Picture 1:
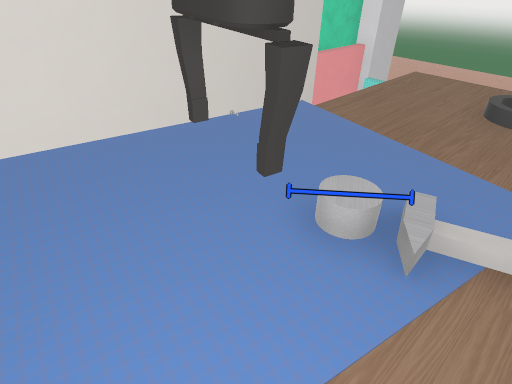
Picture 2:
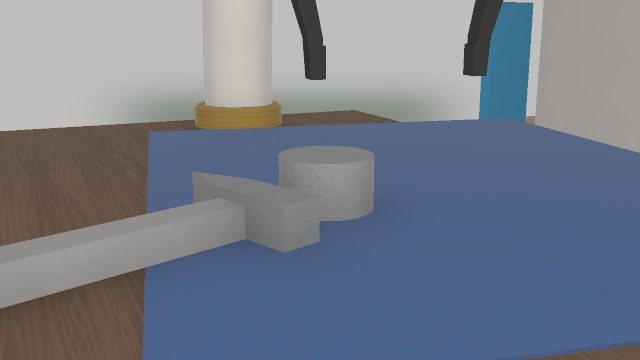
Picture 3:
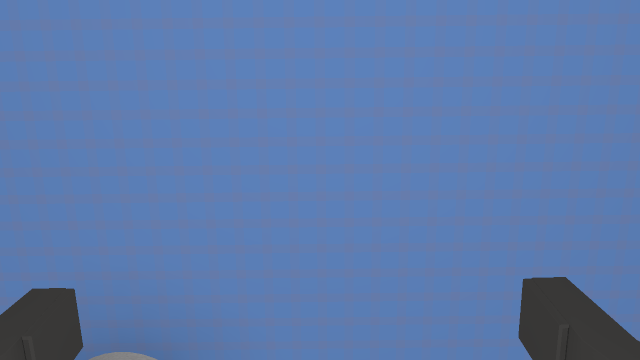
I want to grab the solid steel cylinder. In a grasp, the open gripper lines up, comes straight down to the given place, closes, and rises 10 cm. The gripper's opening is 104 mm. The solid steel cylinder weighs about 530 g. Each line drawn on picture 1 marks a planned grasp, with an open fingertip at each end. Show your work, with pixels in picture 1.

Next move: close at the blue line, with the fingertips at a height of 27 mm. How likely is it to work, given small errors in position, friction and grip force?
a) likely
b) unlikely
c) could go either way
Open fingertips: (288, 190) and (411, 197)
Way in: clear.
The fingers overlap it by 4 mm from their tips.
Width at the pads: 52 mm
Once gripped, the pads press on it head-on.
Weight: about 530 g
Center of mass: (347, 205), 1 mm horizontally from the middle of where it's gripped
The pads can hold that.
Answer: a
